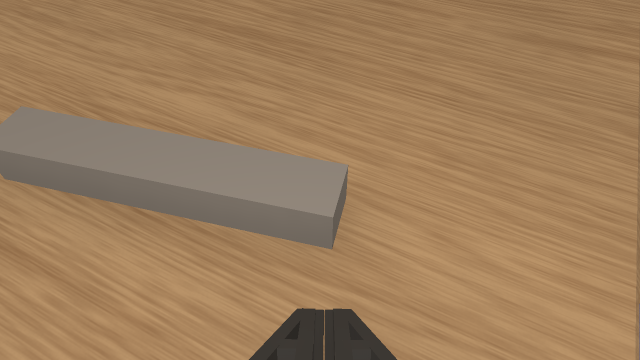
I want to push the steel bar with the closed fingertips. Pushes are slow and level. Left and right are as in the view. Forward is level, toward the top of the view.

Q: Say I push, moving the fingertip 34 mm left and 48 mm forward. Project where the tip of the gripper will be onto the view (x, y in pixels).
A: [220, 194]

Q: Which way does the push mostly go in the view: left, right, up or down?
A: up

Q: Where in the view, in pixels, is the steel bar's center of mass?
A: [165, 172]

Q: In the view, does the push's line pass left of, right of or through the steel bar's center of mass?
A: Right of it

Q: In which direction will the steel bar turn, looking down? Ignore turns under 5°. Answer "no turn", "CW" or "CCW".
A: CCW
